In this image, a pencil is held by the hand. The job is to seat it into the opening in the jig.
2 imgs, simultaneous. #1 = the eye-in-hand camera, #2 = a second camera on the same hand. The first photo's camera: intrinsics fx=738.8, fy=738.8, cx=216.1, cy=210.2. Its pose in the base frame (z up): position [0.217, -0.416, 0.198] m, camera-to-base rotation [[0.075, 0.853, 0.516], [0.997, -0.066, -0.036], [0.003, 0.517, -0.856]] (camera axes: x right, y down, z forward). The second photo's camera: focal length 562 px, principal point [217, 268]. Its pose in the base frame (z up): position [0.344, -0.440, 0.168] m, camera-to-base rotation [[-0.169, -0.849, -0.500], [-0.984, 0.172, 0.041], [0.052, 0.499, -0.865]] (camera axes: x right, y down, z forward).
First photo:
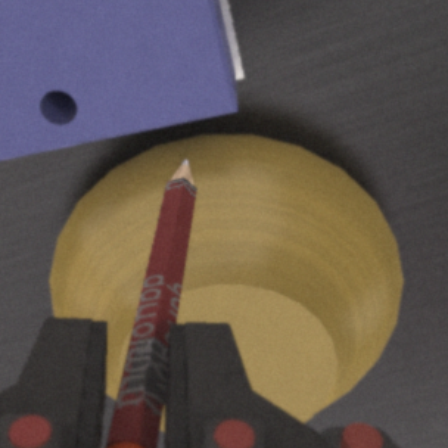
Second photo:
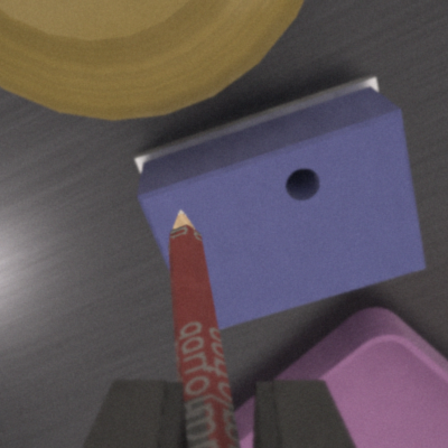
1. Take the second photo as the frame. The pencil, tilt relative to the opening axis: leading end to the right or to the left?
left

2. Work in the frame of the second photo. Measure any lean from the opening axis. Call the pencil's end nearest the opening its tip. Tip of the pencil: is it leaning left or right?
Left.

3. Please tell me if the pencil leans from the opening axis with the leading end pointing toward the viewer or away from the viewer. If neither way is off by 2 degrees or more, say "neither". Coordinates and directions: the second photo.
neither

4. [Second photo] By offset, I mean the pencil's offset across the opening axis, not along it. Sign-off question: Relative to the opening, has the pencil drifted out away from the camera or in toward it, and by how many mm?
In toward the camera, 9 mm

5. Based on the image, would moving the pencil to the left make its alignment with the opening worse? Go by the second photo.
Yes
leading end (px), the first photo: [186, 161]
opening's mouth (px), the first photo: [58, 107]
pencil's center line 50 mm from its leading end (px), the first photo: [159, 297]
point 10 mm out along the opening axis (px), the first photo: [50, 125]
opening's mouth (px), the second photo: [302, 184]
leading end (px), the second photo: [180, 211]
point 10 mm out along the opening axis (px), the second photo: [310, 199]
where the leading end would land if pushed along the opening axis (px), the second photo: [181, 181]
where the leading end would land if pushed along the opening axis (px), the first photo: [188, 125]
